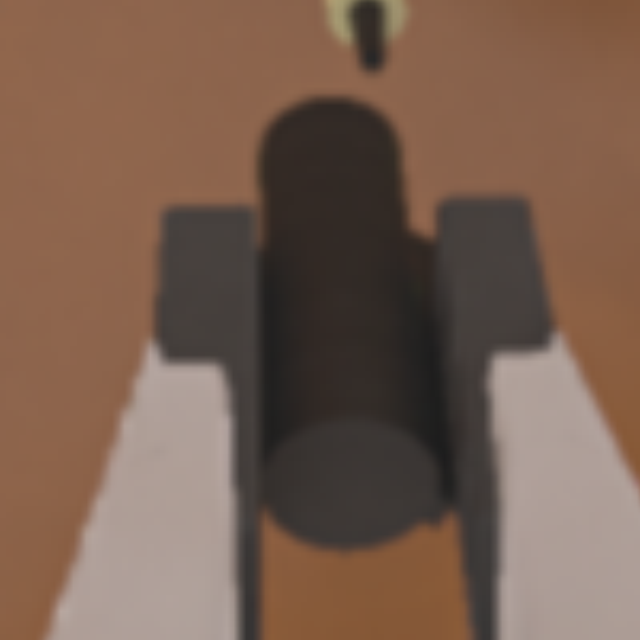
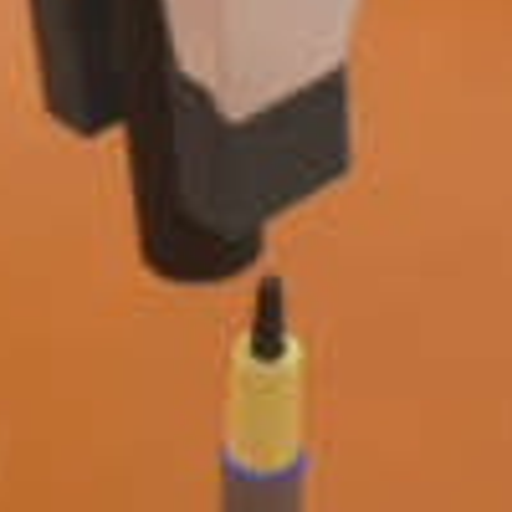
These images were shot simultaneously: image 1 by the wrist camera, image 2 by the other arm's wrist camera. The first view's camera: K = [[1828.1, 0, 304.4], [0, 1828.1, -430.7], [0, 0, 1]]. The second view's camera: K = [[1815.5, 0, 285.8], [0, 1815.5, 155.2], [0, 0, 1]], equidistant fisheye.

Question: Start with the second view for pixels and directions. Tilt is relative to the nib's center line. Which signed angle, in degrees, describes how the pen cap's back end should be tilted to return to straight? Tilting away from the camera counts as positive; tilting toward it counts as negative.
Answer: +6°

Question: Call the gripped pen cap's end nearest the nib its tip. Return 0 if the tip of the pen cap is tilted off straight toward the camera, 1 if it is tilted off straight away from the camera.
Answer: 1

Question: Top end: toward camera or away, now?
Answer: toward

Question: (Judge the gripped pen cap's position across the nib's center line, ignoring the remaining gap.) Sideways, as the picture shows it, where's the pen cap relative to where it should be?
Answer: Too far left

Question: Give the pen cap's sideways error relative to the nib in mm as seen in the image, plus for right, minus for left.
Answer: -6.2 mm

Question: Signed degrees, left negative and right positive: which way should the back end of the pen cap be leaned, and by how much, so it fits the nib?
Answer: +5°

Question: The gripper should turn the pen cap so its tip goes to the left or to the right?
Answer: So the tip goes to the left.

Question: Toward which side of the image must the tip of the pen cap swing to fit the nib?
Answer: Left
